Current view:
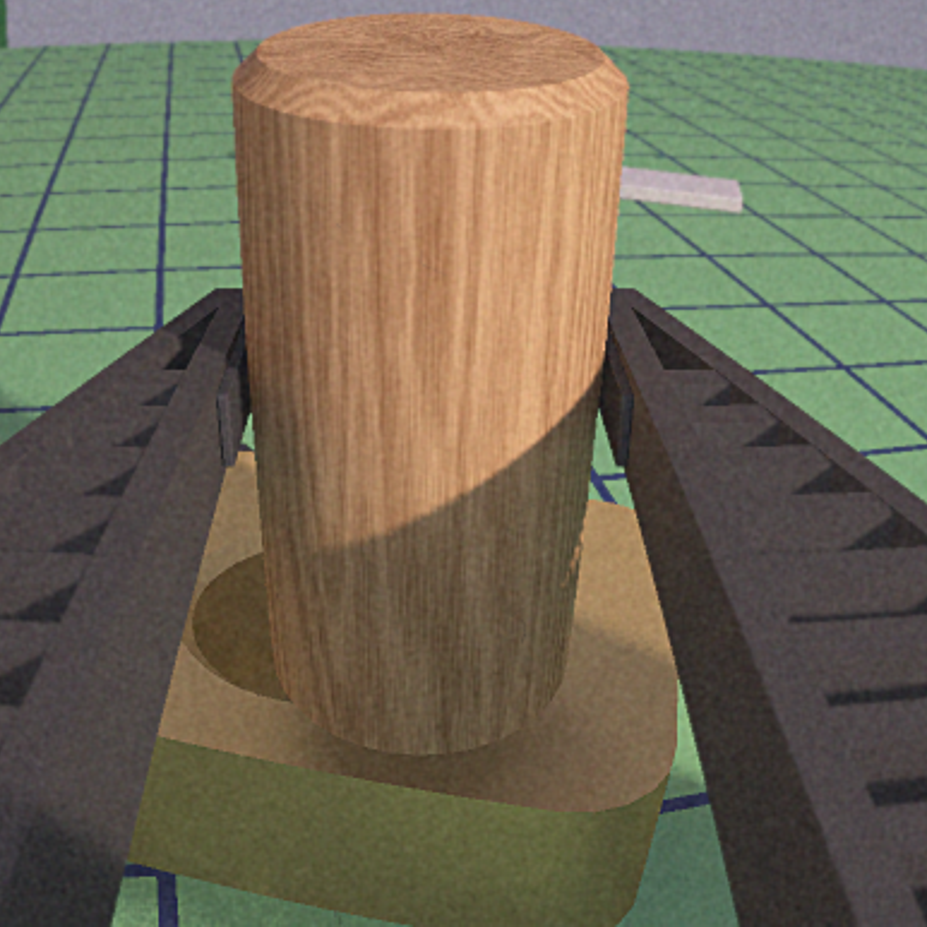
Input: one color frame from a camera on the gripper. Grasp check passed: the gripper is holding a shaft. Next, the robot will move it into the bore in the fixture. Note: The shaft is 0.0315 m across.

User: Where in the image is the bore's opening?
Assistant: (324, 604)
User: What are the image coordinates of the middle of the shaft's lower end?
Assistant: (420, 657)
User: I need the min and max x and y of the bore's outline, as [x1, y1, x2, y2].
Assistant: [191, 531, 457, 691]
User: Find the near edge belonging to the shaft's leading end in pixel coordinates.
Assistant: (423, 752)
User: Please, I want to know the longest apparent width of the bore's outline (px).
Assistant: 267
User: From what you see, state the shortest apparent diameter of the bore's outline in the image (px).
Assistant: 160
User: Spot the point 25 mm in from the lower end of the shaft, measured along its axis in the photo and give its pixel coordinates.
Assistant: (423, 468)
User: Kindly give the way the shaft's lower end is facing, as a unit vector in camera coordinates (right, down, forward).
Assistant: [-0.01, 0.88, 0.48]
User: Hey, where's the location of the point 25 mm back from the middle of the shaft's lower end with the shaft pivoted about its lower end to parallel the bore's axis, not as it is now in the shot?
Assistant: (431, 457)
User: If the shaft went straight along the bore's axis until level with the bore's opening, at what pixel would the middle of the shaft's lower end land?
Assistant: (418, 689)
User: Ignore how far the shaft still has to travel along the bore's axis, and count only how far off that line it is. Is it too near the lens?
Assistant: Yes
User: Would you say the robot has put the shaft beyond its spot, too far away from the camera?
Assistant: No
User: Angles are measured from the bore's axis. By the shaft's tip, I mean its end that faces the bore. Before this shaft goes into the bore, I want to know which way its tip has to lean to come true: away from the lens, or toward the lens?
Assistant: Toward the lens
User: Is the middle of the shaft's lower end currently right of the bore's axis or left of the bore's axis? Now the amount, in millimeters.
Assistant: 11.1 mm right
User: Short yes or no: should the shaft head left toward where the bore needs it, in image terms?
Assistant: Yes
